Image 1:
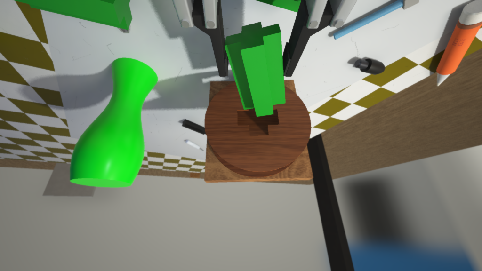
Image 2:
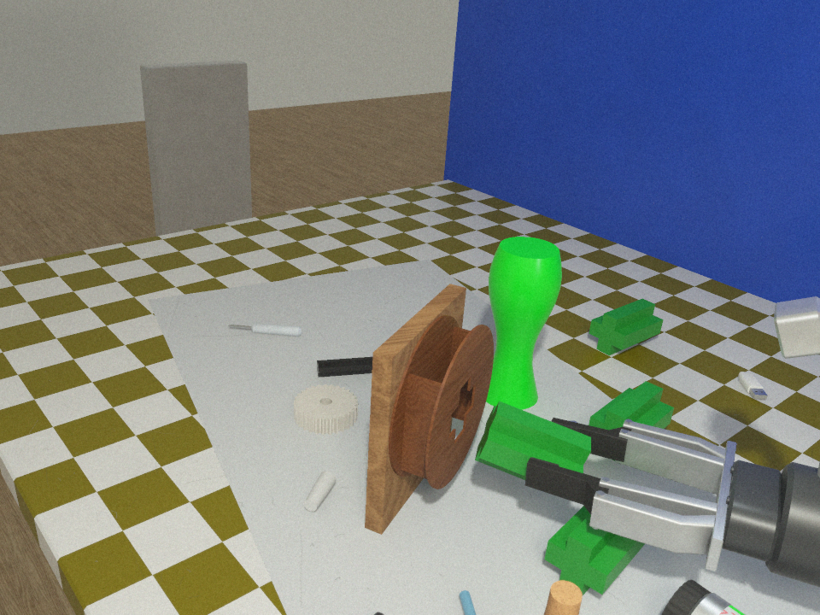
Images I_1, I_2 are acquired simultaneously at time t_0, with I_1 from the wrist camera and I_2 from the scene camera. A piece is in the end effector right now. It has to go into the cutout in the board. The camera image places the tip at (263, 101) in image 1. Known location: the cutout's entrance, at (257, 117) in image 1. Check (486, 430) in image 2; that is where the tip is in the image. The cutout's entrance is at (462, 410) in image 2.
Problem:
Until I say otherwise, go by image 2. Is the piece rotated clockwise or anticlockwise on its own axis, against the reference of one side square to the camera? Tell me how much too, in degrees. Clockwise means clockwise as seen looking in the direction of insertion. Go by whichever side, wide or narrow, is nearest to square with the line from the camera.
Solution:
anticlockwise, 35°
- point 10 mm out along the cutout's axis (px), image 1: (258, 112)
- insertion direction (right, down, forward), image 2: [-0.89, -0.24, 0.37]
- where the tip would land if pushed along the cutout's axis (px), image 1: (261, 111)
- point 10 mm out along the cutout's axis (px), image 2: (476, 414)
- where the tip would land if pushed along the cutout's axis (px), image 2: (459, 421)
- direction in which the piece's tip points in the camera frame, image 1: [0.24, 0.62, 0.74]
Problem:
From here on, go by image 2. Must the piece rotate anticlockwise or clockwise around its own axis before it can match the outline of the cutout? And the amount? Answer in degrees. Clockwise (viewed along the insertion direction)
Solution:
anticlockwise, 1°
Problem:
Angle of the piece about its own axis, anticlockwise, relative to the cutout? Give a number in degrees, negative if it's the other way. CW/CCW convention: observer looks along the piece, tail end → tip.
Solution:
-1
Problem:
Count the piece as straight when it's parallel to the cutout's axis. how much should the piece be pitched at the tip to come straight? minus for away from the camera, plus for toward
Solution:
-19°
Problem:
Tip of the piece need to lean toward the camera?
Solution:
No
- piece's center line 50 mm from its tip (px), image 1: (255, 55)
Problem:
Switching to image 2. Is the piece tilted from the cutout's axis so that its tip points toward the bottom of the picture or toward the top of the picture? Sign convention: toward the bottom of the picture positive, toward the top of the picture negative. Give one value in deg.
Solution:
-4
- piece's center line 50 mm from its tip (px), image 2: (555, 458)
